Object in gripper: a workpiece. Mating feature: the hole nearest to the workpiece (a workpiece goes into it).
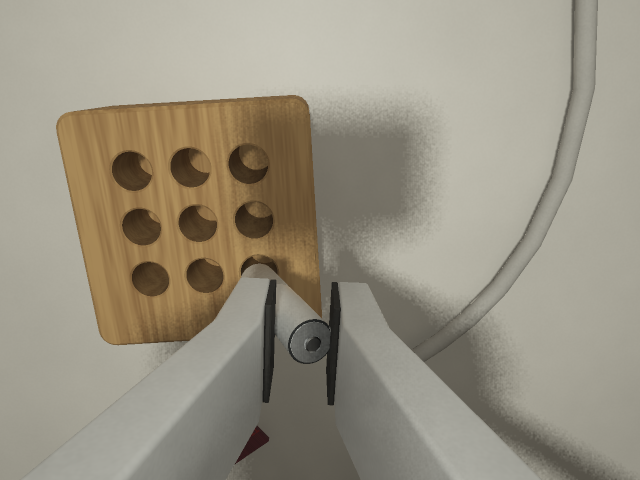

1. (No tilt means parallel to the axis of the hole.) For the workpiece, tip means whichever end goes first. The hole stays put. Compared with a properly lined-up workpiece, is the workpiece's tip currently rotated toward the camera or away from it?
The tip is rotated 8.3° away from the camera.

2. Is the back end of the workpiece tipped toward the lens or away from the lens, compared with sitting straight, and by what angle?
Toward the lens, 8.3°

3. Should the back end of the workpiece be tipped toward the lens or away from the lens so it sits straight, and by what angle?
Away from the lens, 8.3°

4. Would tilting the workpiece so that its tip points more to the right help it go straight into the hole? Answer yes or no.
yes

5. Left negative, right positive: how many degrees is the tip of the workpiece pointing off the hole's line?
-19.1°
